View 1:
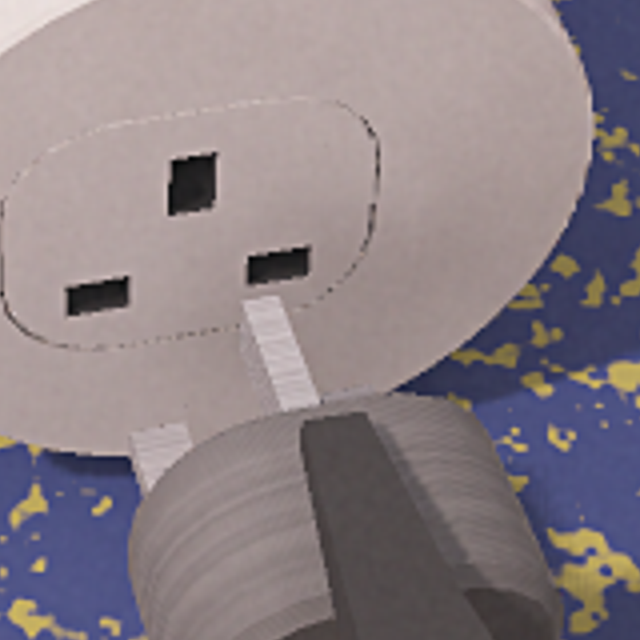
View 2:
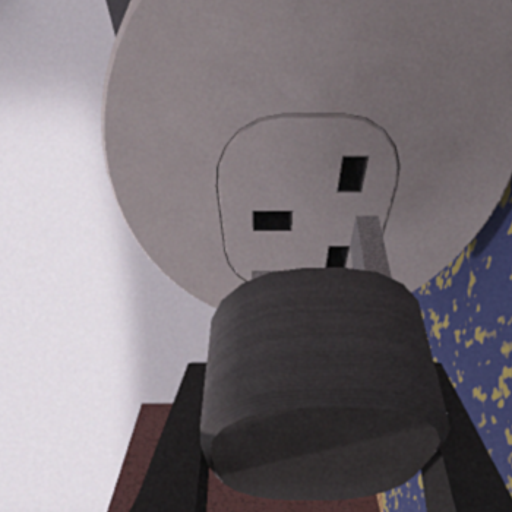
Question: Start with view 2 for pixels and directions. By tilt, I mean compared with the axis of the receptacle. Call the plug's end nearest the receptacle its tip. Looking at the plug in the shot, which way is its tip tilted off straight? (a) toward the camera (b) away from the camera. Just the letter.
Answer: b

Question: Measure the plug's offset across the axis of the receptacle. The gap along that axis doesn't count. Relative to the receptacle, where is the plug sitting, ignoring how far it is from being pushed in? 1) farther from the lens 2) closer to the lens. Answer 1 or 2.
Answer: 2

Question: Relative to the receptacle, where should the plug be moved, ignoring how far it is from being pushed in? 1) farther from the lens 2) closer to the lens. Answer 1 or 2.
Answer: 1
